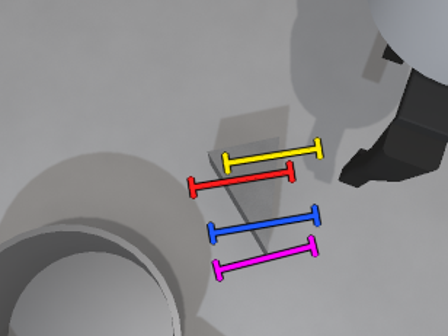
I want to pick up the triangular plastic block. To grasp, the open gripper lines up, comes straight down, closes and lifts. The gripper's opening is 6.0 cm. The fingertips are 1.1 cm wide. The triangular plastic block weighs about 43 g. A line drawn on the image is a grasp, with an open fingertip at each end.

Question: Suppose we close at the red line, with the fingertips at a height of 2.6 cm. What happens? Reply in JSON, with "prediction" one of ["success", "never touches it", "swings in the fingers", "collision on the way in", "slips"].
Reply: {"prediction": "success"}
